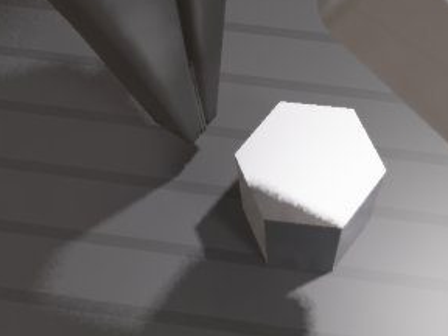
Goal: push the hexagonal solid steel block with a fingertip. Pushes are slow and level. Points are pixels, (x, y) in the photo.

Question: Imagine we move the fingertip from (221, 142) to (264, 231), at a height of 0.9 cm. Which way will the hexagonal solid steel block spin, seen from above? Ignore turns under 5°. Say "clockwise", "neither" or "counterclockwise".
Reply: counterclockwise
